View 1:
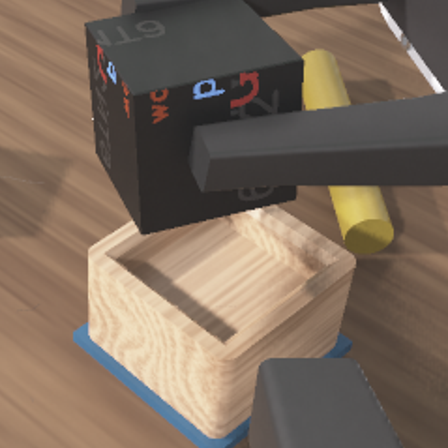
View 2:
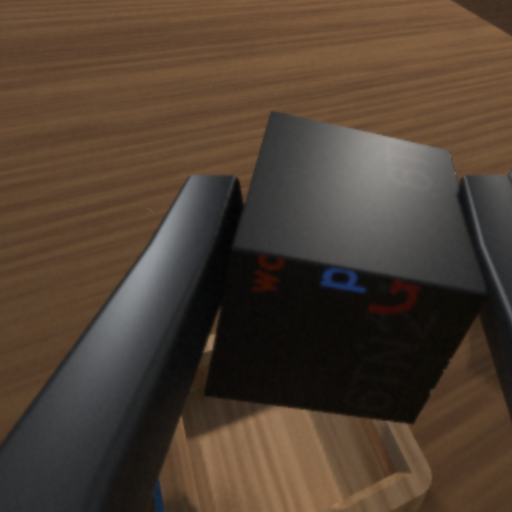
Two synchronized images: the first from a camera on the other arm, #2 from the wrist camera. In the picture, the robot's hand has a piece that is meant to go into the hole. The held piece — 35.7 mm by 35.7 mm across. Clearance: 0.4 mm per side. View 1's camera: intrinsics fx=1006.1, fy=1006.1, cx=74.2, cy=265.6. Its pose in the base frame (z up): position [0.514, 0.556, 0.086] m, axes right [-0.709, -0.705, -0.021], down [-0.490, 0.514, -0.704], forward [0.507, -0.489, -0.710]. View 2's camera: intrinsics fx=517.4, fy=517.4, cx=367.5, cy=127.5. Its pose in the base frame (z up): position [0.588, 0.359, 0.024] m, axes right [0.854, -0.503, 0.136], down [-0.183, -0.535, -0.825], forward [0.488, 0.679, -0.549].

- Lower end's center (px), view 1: [191, 176]
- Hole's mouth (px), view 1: [220, 256]
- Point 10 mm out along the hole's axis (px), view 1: [224, 226]
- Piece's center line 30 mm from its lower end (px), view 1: [189, 58]
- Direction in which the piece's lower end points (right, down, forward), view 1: [0.09, 0.78, 0.62]
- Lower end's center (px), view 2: [318, 321]
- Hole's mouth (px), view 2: [280, 417]
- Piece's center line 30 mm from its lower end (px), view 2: [357, 208]
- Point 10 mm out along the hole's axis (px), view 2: [282, 391]
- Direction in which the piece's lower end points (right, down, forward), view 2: [-0.27, 0.82, 0.50]
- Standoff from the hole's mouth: 2.29 cm
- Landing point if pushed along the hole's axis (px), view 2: [309, 385]
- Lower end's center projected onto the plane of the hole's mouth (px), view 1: [185, 247]

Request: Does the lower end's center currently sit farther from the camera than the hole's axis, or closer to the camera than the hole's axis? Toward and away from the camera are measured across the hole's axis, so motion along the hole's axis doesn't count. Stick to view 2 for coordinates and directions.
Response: Farther

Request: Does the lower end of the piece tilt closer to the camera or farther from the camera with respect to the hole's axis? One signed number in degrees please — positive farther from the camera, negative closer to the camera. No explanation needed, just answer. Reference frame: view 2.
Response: -1.9

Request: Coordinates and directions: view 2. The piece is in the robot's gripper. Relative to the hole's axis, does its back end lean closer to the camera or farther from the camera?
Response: Farther

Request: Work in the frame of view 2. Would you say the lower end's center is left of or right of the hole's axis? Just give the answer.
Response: Right

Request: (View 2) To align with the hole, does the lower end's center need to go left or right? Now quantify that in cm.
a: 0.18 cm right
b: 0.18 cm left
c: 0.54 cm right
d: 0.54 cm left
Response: d

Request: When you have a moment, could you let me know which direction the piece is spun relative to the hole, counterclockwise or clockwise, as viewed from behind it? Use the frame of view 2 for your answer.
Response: Clockwise

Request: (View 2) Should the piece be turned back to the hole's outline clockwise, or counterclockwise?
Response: counterclockwise

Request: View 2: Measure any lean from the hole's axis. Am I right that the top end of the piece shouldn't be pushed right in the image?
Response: Yes

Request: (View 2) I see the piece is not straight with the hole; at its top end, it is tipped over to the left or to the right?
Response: It is tipped to the right.

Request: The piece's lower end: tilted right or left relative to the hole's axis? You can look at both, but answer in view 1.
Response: Right

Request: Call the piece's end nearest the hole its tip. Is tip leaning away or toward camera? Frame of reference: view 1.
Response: toward
